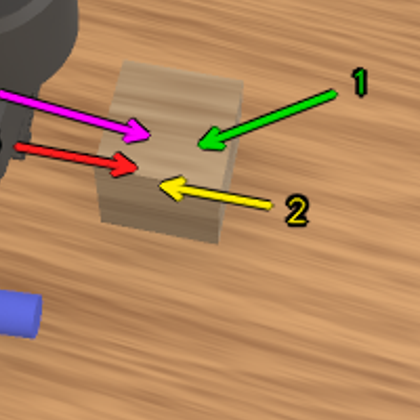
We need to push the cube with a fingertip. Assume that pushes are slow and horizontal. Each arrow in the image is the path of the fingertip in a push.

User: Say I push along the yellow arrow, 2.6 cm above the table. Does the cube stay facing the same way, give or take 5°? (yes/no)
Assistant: no

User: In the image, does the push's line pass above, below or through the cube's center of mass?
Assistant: Below it

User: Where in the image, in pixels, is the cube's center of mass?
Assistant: [171, 152]

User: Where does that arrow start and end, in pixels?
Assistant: From [268, 205] to [164, 185]
